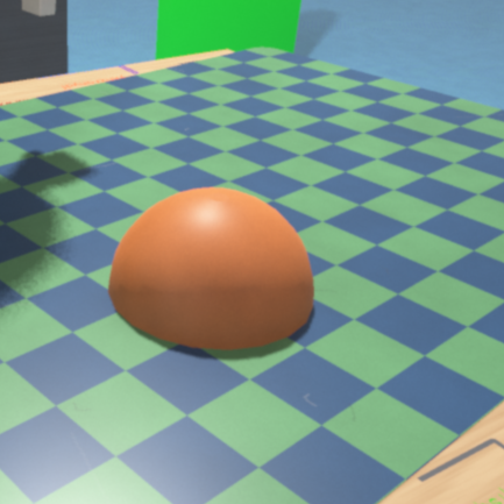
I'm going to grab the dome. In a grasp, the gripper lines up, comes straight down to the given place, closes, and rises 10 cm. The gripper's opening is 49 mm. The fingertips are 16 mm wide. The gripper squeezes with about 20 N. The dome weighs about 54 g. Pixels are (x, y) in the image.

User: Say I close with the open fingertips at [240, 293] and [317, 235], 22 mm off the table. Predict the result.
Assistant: It slips out as the fingers close.
